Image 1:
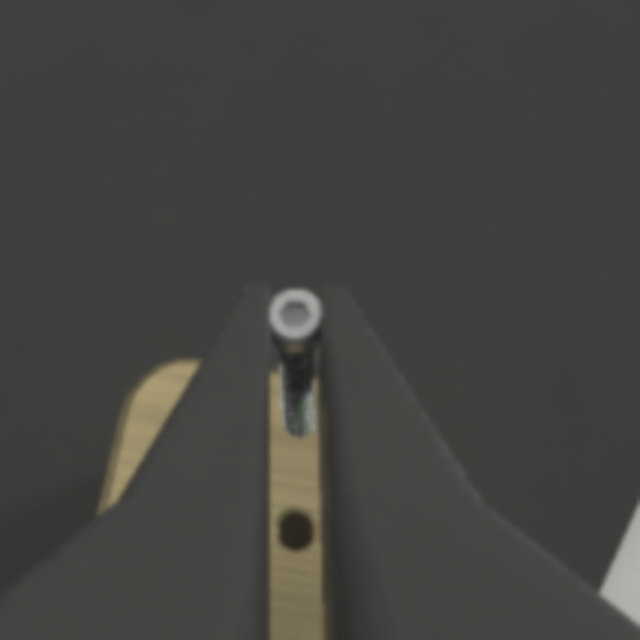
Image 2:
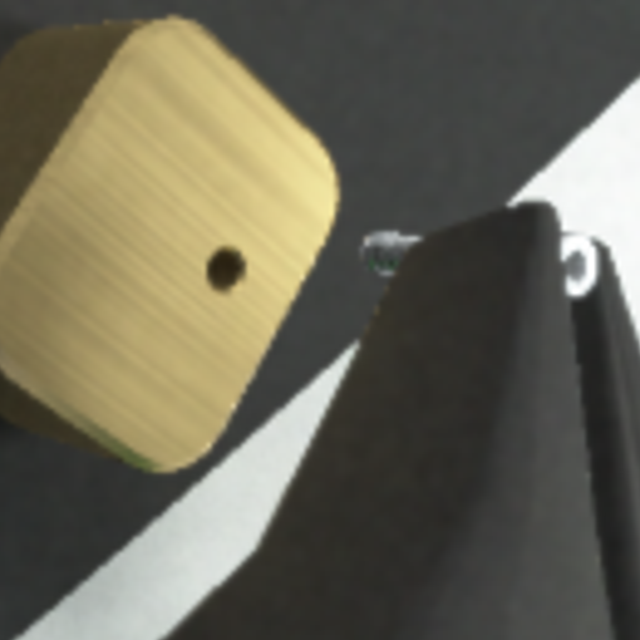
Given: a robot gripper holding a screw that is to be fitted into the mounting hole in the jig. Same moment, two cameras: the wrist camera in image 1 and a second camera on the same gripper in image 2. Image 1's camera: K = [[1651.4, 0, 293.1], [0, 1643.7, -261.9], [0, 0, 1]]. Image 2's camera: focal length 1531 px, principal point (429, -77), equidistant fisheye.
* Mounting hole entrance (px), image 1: (295, 529)
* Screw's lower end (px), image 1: (298, 422)
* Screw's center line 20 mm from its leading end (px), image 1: (295, 319)
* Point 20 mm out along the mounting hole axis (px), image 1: (297, 443)
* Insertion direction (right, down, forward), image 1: [-0.01, 0.72, 0.70]
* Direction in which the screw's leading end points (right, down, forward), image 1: [0.02, 0.72, 0.70]
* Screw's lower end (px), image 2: (374, 252)
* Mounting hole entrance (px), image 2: (226, 270)
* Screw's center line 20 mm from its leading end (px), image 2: (567, 265)
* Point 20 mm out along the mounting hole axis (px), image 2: (384, 290)
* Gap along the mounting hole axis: 1.72 cm
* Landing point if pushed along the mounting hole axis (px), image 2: (240, 239)
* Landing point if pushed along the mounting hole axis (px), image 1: (296, 497)
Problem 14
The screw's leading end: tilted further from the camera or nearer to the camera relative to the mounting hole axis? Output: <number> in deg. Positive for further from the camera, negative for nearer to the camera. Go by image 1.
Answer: 0
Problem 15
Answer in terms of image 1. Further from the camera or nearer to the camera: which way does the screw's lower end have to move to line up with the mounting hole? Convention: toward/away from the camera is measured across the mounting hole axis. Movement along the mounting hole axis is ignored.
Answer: Nearer
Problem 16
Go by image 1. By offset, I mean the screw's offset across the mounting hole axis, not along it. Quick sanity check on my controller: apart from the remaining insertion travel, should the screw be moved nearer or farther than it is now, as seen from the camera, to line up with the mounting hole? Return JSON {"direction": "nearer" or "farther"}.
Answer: {"direction": "nearer"}
